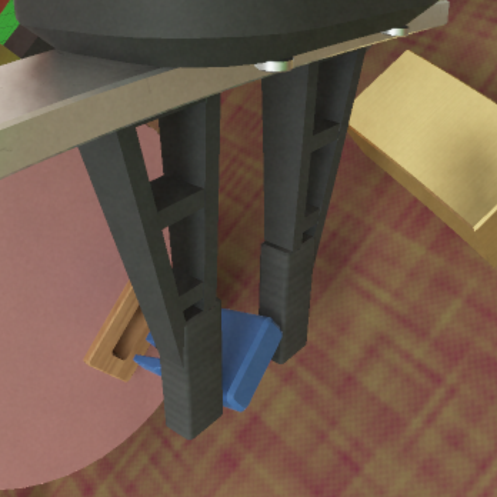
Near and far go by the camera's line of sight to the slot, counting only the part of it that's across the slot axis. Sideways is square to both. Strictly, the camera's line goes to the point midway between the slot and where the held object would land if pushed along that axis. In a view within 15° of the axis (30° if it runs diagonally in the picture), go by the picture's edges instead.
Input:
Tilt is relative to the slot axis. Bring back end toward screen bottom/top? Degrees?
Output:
Toward screen bottom, 12°
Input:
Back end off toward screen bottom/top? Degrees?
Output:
Toward screen top, 12°
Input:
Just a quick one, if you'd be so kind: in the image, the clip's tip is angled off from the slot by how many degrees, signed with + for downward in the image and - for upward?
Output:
+12°
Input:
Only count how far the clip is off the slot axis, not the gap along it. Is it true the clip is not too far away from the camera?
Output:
No
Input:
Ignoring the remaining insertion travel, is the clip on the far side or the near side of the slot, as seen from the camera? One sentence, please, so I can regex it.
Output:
It is on the far side.
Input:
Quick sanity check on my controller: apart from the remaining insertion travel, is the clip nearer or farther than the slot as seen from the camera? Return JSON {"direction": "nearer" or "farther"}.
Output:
{"direction": "farther"}
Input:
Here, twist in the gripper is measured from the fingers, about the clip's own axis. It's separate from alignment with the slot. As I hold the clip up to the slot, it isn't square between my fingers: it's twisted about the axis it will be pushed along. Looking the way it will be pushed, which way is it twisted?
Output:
Counterclockwise
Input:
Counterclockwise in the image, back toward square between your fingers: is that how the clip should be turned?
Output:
No
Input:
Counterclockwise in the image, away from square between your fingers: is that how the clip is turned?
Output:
Yes
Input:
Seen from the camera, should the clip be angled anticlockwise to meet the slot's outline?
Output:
Yes
